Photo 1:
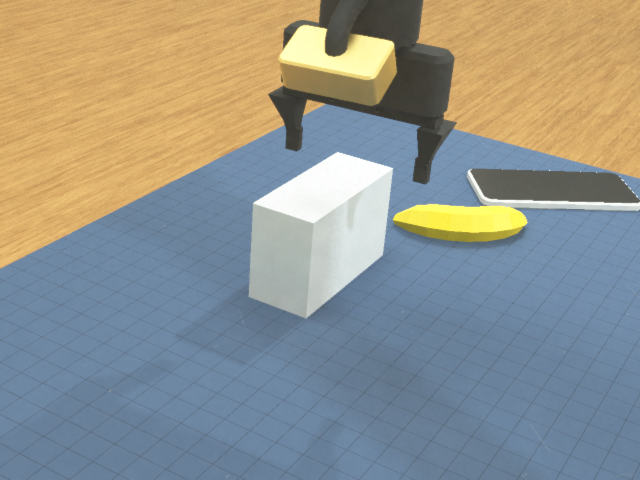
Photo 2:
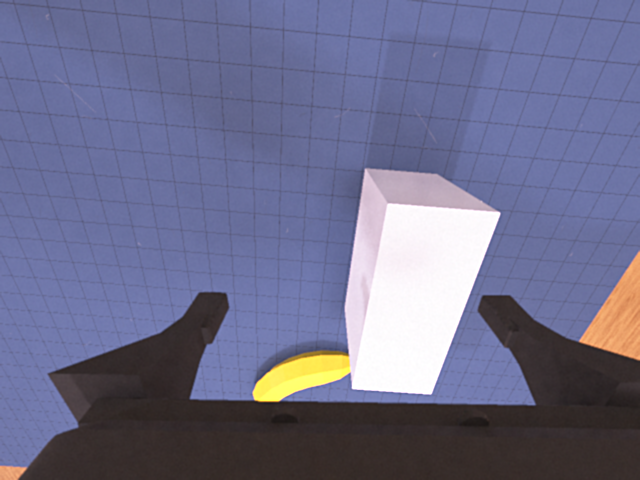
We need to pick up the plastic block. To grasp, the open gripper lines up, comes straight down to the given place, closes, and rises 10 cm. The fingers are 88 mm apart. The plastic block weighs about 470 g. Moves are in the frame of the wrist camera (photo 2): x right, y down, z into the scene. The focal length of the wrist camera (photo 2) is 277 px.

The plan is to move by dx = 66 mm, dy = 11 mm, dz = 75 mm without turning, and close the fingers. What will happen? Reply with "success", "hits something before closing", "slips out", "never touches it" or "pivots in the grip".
hits something before closing

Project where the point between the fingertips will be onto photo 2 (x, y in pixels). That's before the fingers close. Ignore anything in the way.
(443, 292)

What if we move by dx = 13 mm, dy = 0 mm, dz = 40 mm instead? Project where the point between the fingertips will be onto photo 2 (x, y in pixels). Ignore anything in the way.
(370, 283)
